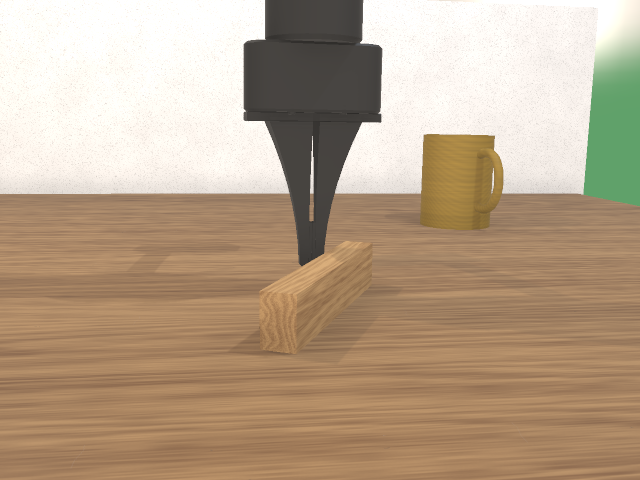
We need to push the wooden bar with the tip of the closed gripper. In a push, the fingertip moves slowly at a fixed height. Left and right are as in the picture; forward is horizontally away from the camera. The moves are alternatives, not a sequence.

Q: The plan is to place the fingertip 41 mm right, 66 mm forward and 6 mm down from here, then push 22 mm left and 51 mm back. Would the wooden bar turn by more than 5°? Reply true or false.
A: false

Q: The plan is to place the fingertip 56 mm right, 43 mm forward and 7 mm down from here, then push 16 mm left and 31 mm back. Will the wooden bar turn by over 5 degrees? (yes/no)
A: no

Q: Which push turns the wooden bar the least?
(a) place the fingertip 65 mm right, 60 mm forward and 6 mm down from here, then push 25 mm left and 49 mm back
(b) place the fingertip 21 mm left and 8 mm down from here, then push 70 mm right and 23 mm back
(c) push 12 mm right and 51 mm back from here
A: (a)
